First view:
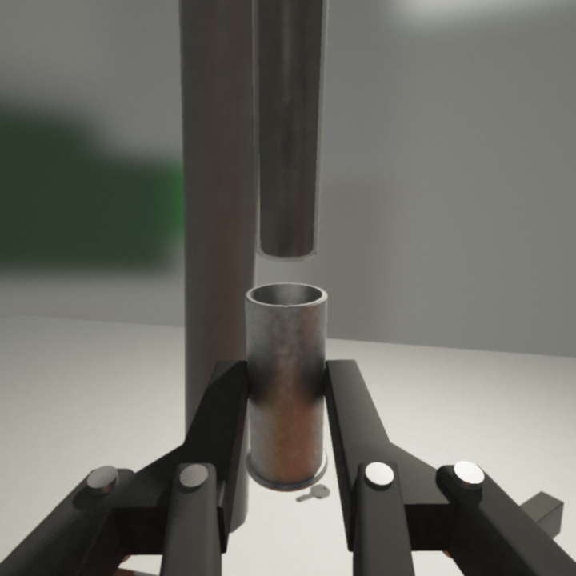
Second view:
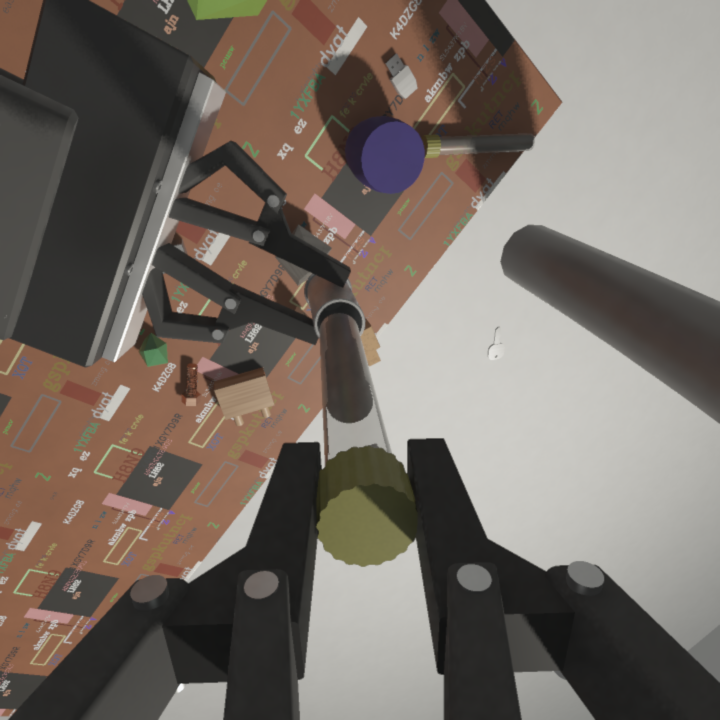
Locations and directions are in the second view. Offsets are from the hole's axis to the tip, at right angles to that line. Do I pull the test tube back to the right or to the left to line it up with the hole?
right
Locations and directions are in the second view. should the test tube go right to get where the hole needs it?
yes
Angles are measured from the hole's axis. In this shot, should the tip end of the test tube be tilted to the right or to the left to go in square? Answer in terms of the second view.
It should be tilted to the left.
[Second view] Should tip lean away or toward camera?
toward
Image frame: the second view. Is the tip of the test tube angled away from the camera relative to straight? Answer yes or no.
yes
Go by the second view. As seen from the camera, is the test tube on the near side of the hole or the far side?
near
